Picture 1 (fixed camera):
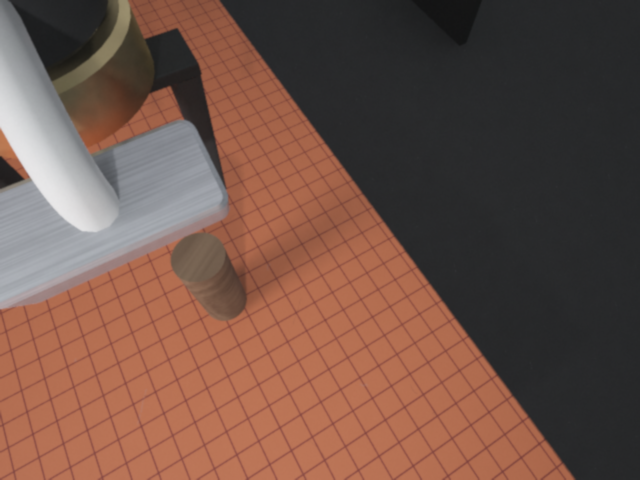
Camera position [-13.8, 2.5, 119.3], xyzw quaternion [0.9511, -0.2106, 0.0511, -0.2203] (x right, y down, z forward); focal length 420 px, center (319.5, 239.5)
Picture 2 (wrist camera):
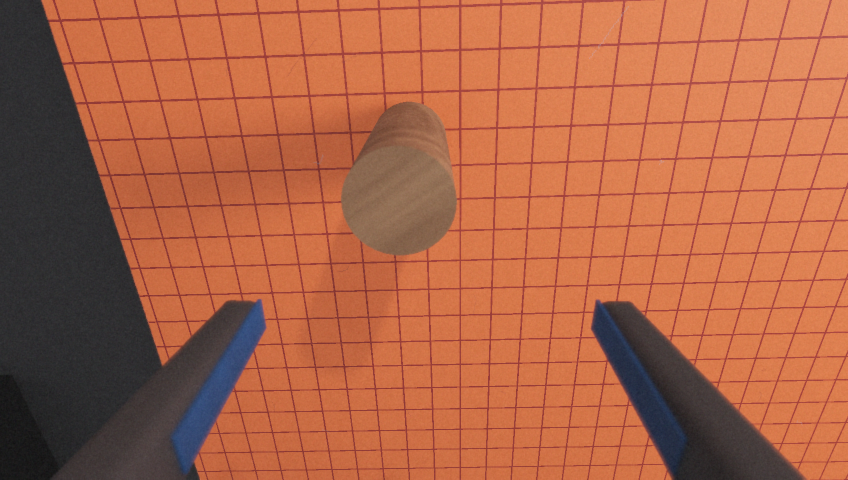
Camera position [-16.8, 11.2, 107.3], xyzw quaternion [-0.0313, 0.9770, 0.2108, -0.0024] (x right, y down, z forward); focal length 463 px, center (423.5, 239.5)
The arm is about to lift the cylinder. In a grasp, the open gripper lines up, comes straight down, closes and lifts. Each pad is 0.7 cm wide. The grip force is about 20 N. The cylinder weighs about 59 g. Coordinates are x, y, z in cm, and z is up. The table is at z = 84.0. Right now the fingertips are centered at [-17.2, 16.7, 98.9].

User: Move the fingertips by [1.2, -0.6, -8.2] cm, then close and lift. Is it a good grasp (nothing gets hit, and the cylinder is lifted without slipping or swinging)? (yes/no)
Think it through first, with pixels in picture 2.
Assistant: Open fingertips: [302, 174] and [492, 174]
Their height above the table: 6.7 cm
Way in: clear.
The fingers overlap it by 2.7 cm from their tips.
Width at the pads: 3.6 cm
Once gripped, the pads press on it head-on.
Weight: about 59 g
Center of mass: [405, 164], 0.2 cm horizontally from the middle of where it's gripped
The pads can hold that.
Answer: yes

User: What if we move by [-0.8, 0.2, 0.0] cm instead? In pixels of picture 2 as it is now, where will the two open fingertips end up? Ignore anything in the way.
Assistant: [303, 324] and [628, 324]

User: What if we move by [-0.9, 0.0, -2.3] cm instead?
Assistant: [329, 266] and [600, 266]
